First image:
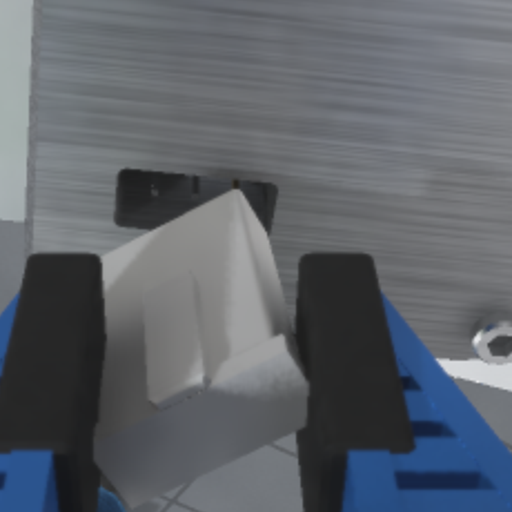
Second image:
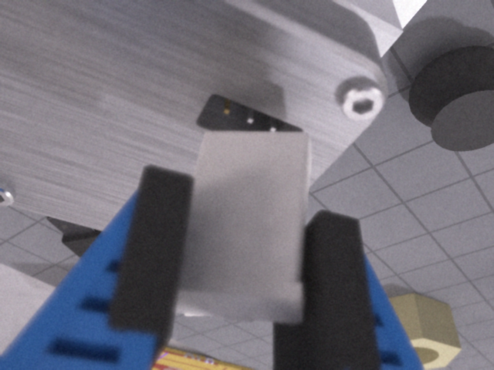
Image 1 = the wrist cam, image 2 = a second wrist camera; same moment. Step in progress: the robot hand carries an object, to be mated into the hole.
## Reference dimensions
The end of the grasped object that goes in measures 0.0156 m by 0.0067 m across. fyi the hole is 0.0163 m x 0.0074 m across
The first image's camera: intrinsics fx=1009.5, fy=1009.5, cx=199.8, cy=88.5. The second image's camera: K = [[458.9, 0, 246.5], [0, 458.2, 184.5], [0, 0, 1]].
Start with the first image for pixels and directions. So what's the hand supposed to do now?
Swing the object's back end 5.3° left and 5.7° to the far side, pivoting on its tip. Roll it 34.6° clockwise, as seen from its back end. Move the object 1.0 mm right and 1.4 mm to the near side. Then slide it straight in.

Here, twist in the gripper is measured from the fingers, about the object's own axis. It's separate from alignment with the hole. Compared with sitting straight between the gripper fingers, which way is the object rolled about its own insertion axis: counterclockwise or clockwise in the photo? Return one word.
counterclockwise
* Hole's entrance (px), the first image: (195, 205)
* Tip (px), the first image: (183, 246)
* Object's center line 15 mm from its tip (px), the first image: (195, 343)
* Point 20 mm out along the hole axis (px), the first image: (191, 345)
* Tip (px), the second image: (258, 145)
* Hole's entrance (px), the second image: (250, 127)
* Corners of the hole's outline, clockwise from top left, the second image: (212, 92), (305, 129), (282, 157), (193, 124)
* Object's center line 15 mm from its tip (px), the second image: (243, 230)
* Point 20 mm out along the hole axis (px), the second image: (246, 231)
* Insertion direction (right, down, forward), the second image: [0.03, -0.77, 0.64]
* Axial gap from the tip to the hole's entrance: 5.0 mm
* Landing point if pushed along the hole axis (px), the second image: (259, 123)
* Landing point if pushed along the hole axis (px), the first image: (184, 216)

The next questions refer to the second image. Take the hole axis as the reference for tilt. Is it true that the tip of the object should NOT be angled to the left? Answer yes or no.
no

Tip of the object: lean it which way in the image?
Left

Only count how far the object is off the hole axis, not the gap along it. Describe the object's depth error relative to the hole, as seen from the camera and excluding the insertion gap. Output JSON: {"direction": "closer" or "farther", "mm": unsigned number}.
{"direction": "closer", "mm": 0.9}

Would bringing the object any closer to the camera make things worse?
Yes

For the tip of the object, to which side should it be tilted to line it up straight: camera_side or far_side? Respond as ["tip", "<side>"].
["tip", "far_side"]
